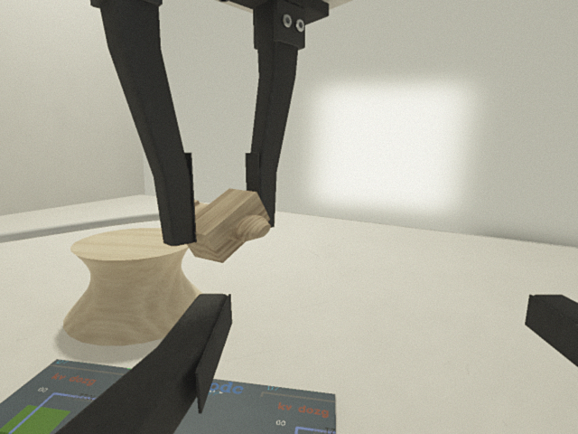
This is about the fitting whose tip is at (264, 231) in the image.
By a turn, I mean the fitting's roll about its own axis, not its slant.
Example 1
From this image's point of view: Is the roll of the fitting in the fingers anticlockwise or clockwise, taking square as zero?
anticlockwise
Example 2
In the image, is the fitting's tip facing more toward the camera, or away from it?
toward
